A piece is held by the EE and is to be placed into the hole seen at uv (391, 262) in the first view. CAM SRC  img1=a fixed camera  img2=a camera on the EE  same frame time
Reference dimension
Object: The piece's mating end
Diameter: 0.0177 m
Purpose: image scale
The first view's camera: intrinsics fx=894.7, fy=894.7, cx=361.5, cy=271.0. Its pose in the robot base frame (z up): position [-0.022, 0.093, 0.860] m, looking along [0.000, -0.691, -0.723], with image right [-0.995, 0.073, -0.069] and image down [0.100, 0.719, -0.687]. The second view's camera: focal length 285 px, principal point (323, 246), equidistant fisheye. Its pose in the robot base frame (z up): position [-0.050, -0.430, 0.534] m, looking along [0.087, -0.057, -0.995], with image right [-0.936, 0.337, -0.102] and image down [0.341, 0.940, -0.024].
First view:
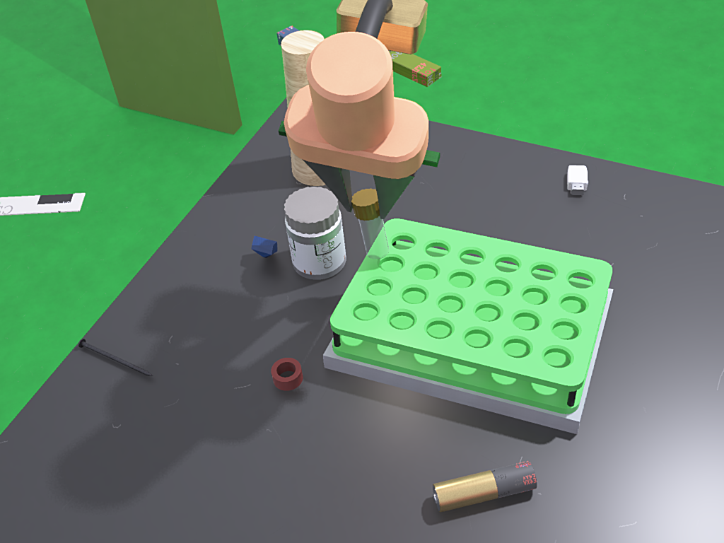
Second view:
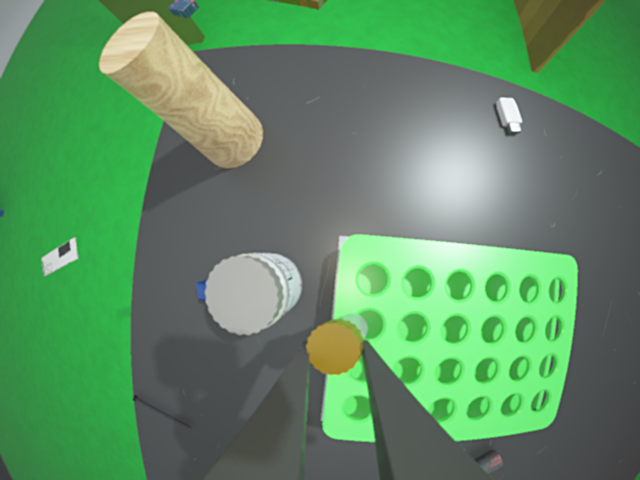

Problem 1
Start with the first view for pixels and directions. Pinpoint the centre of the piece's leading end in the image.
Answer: (378, 252)
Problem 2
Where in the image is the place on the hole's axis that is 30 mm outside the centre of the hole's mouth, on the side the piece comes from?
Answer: (390, 232)
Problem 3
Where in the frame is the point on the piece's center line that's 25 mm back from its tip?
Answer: (372, 226)
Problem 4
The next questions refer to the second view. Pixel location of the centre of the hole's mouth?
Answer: (368, 325)
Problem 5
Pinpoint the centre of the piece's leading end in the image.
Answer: (352, 328)
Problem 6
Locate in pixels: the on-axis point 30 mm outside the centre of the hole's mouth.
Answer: (372, 334)
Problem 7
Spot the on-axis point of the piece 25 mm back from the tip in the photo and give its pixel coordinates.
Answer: (344, 336)
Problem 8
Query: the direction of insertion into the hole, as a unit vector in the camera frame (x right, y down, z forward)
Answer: [0.09, 0.12, 0.99]
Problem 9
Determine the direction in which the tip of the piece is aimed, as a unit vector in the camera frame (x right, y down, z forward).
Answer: [0.25, 0.11, 0.96]
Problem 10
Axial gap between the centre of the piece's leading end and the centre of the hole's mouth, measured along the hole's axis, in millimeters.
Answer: 8.4 mm
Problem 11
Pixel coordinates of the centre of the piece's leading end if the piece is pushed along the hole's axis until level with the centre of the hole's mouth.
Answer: (352, 326)
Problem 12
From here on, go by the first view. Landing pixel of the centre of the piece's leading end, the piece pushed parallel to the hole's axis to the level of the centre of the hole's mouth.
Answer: (378, 261)
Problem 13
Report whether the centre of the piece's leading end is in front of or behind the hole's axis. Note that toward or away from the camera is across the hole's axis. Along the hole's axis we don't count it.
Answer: behind
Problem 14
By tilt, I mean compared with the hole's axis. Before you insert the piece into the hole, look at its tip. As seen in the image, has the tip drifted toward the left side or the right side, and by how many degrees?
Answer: The right side, 9 degrees
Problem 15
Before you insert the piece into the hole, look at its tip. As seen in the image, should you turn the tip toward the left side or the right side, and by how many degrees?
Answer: The left side, 9 degrees
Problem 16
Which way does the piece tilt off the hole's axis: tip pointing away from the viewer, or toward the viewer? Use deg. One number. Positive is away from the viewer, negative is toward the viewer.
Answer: -2
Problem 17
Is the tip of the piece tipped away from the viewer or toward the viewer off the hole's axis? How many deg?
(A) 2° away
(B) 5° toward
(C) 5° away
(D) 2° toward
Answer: D
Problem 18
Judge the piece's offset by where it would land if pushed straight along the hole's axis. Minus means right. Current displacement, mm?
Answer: 9.7 mm
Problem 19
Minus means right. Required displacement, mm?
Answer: -9.7 mm
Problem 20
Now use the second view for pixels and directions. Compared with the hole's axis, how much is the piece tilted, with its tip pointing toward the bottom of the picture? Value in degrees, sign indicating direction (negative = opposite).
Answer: -1
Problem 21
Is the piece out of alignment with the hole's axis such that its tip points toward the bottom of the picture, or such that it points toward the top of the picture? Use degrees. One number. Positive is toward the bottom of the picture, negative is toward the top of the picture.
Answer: -1
